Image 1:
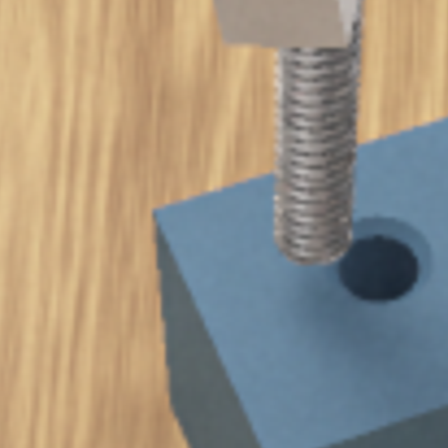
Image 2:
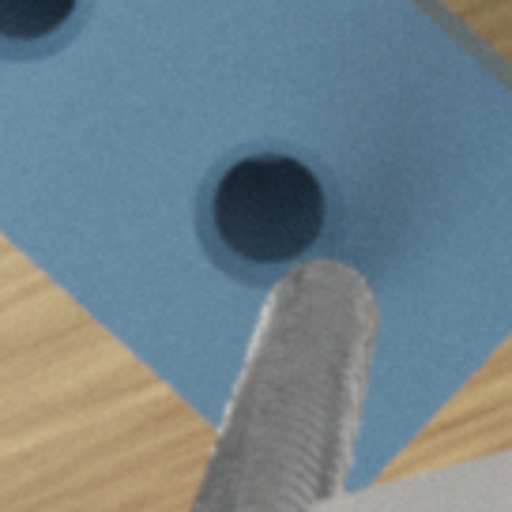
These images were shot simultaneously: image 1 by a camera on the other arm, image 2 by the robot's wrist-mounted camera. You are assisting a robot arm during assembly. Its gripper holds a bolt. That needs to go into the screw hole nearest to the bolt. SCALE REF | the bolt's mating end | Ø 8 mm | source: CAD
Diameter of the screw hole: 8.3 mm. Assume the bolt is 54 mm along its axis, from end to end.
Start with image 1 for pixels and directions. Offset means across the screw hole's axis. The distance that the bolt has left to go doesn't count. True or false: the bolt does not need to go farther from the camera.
False

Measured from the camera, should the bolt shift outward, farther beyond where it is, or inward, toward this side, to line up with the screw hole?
Outward

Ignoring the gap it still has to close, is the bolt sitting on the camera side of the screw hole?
Yes

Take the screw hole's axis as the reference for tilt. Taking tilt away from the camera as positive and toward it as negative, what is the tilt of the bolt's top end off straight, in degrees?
+9°

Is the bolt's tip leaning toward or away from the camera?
It's leaning toward the camera.

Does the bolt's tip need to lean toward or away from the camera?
It needs to lean away from the camera.

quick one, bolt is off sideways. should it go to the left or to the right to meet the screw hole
to the right

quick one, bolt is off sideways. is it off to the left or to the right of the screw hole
to the left

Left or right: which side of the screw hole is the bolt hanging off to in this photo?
left
